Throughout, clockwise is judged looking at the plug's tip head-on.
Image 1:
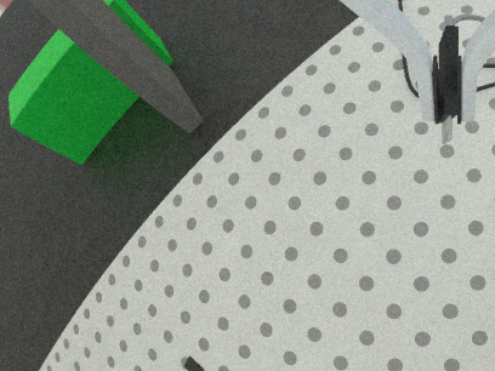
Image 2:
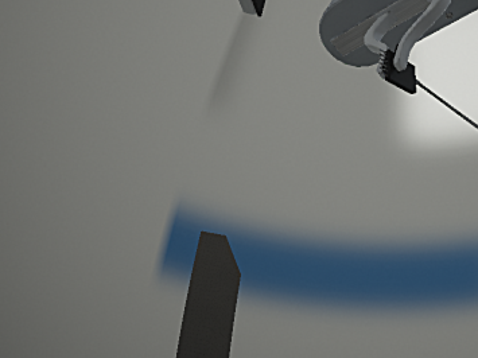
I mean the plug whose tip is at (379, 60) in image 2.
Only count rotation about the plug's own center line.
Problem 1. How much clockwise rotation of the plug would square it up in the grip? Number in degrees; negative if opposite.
-10
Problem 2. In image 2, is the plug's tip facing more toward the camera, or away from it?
toward
